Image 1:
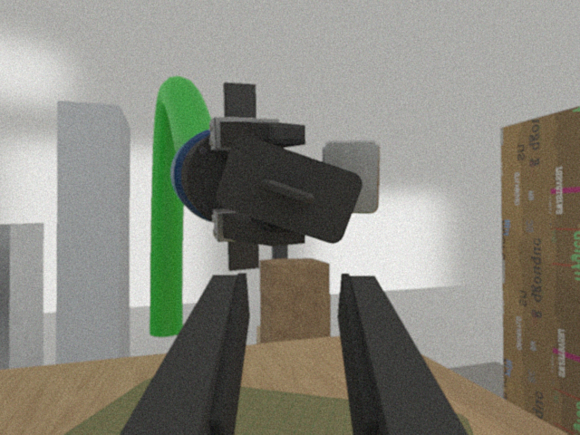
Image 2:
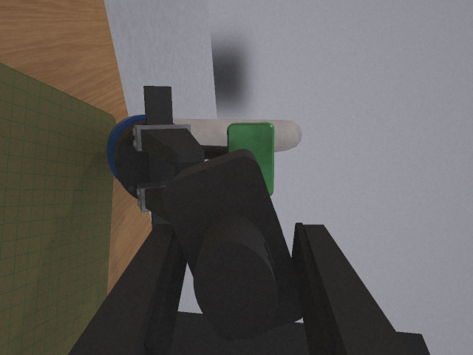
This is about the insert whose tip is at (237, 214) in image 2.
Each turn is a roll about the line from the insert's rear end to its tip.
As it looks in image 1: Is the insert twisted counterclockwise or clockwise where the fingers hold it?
Clockwise
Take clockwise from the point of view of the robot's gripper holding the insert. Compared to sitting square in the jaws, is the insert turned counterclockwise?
Yes
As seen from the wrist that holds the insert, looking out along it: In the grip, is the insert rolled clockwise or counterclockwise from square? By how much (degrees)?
19 deg counterclockwise
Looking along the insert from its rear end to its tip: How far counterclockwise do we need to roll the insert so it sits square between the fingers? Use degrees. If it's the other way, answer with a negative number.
-19
